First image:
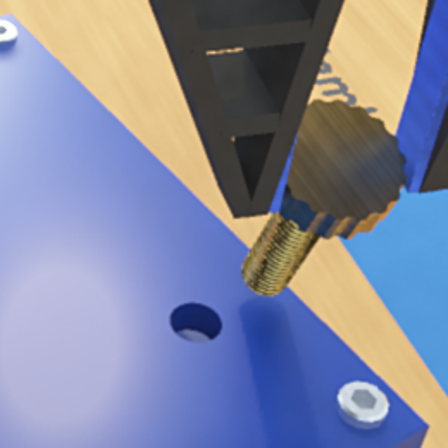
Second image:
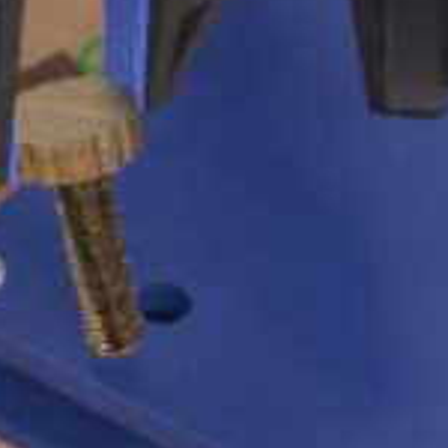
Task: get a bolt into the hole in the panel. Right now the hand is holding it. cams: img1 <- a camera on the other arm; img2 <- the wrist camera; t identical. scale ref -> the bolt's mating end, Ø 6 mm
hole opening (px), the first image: (195, 322)
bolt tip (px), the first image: (264, 274)
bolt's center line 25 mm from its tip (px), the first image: (328, 173)
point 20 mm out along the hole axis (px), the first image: (219, 198)
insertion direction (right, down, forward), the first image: [-0.07, 0.77, 0.63]
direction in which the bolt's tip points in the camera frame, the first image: [-0.14, 0.52, 0.84]
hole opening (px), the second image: (163, 303)
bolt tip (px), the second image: (116, 341)
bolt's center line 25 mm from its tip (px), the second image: (71, 140)
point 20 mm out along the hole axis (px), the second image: (173, 179)
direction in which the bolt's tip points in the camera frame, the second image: [0.12, 0.81, 0.57]
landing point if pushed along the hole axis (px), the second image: (116, 359)
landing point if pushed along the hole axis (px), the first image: (260, 292)

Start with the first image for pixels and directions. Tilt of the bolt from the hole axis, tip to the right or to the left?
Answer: left

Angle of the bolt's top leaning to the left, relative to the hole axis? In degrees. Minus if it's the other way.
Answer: -9

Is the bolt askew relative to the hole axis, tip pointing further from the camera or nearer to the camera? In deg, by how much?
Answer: further, 17°

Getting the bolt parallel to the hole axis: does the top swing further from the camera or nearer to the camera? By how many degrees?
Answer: further, 17°

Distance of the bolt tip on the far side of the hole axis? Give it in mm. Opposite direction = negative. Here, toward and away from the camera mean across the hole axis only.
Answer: 7.2

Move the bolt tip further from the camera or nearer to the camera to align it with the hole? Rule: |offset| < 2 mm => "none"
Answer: nearer
